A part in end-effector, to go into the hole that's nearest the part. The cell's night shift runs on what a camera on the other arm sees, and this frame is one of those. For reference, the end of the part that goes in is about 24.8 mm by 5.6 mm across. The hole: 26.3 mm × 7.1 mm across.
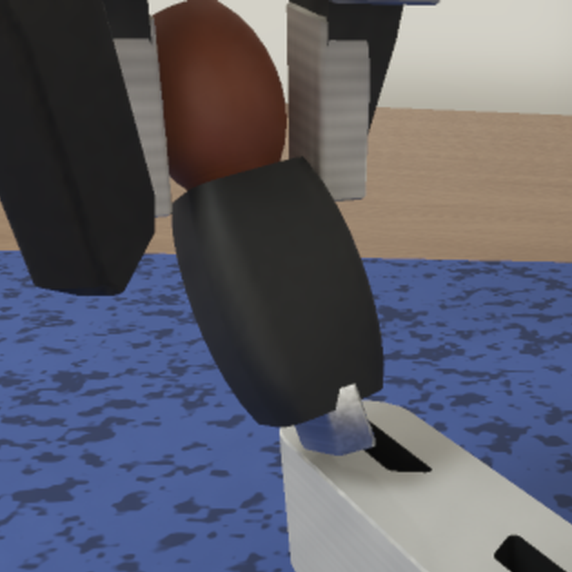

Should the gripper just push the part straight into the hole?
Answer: No. Swing the part's upper end 17.1° to the right and 12.6° nearer to the camera, pivoting on its lower end. Move the part 8.3 mm to the right and 10.0 mm further from the camera. Then slide it straight in.
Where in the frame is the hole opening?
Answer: (381, 447)
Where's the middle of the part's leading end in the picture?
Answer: (334, 446)
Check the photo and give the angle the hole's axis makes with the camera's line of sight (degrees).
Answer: 65.1
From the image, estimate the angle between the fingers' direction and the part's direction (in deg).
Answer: 29.1
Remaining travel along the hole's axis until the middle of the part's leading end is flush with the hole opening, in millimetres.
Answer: 5.0 mm
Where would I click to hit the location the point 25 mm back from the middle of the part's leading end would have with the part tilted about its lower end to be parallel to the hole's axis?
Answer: (326, 300)
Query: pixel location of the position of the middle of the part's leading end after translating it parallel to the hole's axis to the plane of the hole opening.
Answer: (336, 473)
